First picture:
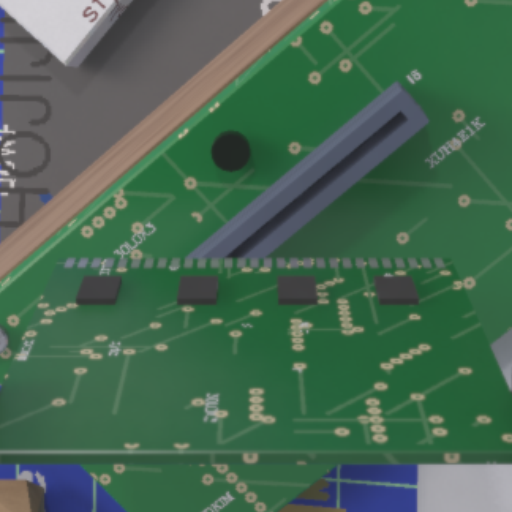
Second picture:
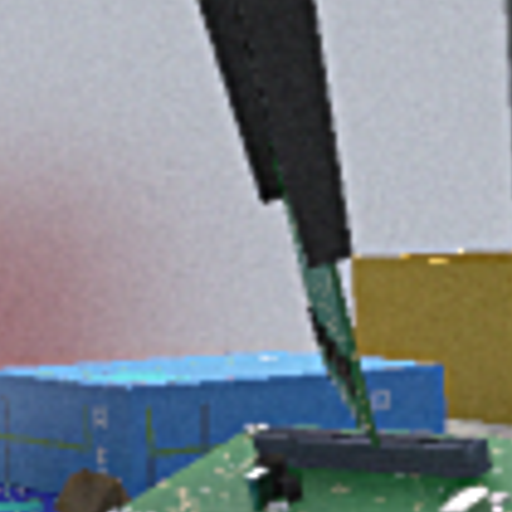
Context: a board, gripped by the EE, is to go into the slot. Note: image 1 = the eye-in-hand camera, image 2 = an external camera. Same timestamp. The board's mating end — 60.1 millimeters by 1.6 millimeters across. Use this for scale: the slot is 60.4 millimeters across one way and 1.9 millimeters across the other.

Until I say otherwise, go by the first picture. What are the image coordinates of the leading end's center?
[254, 262]
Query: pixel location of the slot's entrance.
[258, 236]
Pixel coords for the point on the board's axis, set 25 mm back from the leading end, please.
[254, 331]
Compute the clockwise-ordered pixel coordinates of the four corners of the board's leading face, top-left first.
[65, 257], [444, 257], [443, 267], [65, 267]
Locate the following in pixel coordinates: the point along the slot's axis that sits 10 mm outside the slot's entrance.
[259, 258]
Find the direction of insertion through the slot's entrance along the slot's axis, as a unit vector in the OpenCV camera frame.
[0.00, -0.21, 0.98]
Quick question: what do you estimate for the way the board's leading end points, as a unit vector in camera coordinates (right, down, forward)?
[0.00, -0.21, 0.98]
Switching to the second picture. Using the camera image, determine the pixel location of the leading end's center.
[351, 407]
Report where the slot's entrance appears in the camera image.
[365, 437]
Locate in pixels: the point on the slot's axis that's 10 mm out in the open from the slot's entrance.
[356, 397]
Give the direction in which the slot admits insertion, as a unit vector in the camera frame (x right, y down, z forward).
[0.21, 0.90, 0.37]
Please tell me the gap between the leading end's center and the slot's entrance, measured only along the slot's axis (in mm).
7.7
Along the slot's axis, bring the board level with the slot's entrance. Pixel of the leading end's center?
[358, 438]
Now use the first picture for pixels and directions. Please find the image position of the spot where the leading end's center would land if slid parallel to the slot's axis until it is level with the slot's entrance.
[254, 245]
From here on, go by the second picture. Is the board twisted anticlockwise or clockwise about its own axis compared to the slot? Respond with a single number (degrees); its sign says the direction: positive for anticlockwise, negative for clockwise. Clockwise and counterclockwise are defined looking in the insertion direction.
-41
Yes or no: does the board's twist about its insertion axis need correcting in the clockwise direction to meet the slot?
No
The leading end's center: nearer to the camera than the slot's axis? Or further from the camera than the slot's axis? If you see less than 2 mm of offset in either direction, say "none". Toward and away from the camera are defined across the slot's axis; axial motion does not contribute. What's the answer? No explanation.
none
